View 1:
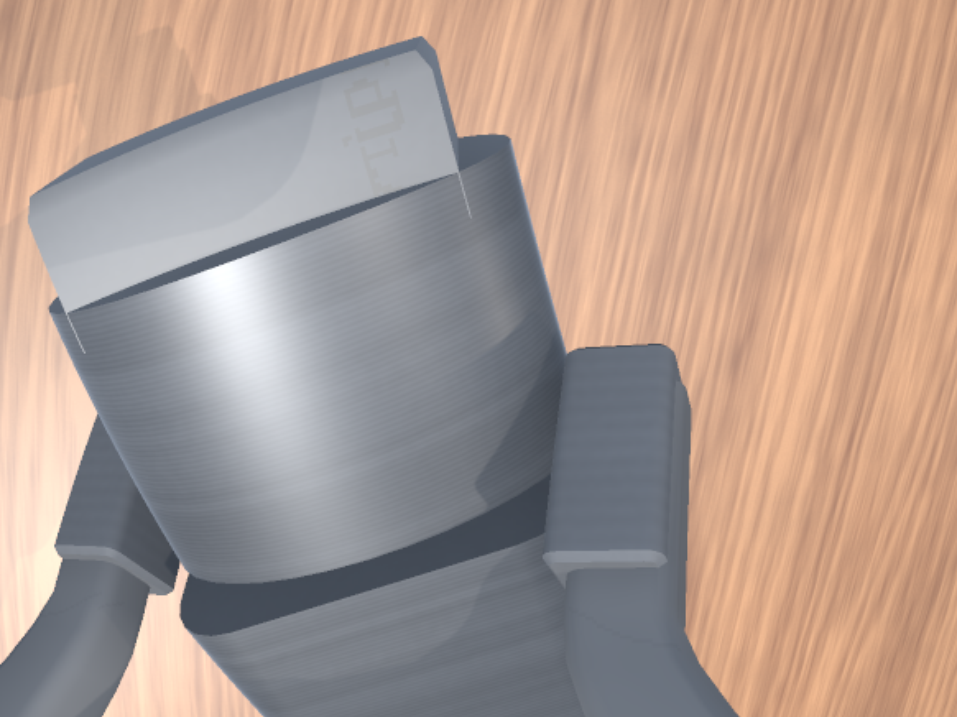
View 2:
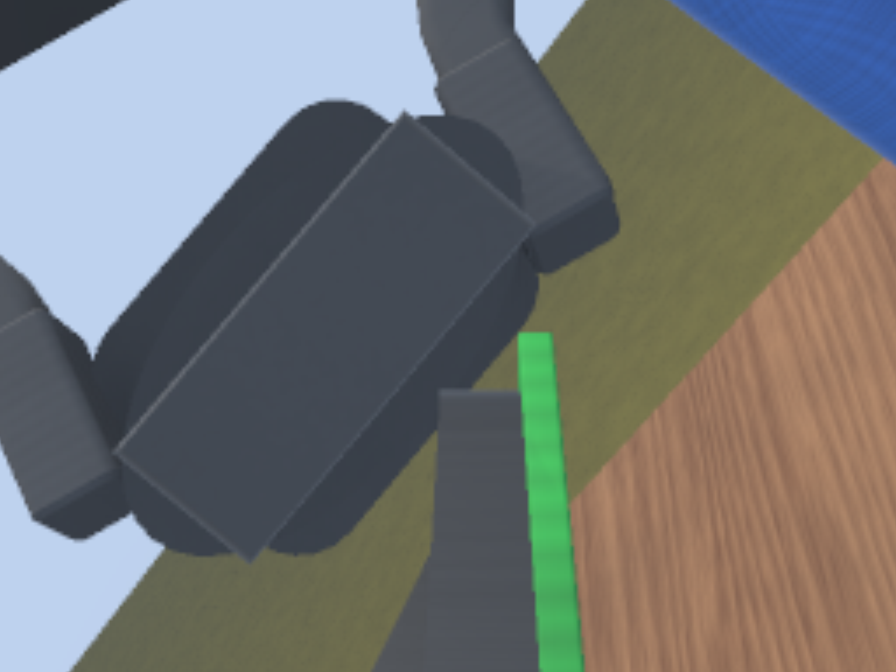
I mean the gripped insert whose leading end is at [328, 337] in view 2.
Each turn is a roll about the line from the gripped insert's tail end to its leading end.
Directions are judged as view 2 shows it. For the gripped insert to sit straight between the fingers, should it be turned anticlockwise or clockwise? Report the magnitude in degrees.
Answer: Clockwise, 19.9°
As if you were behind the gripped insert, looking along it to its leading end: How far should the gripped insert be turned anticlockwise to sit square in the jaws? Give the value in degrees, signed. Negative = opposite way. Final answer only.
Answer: 19.9
